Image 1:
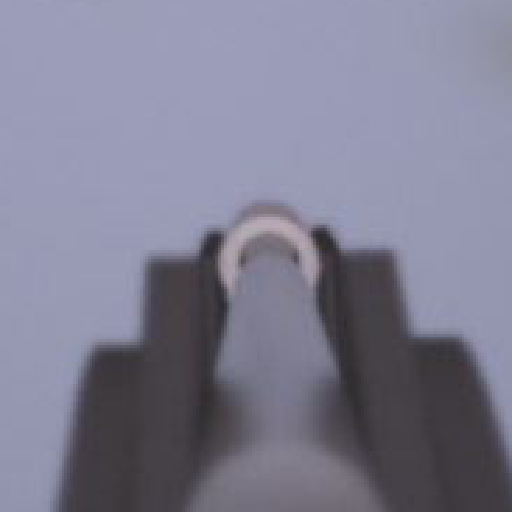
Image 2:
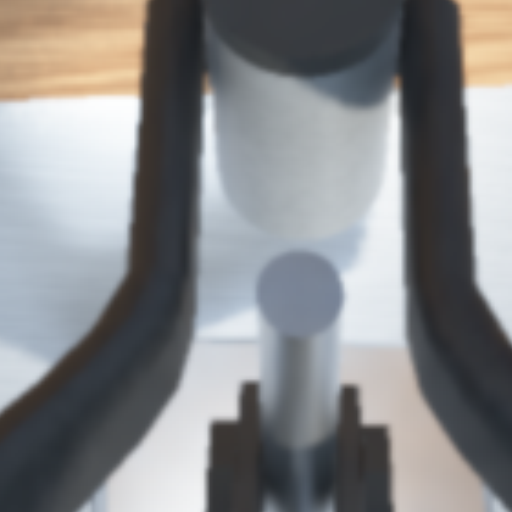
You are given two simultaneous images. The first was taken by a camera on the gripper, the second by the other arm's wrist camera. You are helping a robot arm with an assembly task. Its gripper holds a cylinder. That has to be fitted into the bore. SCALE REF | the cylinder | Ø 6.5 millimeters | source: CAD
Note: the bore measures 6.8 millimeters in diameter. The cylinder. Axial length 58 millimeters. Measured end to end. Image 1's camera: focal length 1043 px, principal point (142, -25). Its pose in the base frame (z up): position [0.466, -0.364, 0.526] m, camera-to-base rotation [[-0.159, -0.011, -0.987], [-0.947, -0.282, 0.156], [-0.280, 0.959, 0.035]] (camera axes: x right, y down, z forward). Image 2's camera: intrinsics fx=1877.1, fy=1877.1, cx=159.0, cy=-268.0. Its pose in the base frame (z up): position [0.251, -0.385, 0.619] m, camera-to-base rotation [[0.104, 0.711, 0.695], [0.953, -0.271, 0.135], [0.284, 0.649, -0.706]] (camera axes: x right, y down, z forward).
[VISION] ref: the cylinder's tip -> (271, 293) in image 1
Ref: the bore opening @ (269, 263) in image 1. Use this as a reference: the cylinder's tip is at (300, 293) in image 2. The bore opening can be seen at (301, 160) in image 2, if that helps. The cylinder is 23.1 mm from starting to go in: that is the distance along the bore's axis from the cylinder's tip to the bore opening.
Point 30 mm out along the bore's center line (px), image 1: (272, 305)
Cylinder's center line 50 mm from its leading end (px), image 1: (282, 471)
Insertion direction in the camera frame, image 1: [0.11, 0.16, 0.98]
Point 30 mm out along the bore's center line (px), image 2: (300, 326)
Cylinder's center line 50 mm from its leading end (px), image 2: (298, 485)
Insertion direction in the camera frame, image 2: [-0.06, -0.60, -0.80]
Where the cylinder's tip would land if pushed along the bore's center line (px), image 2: (301, 160)
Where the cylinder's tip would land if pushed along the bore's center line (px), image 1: (269, 263)
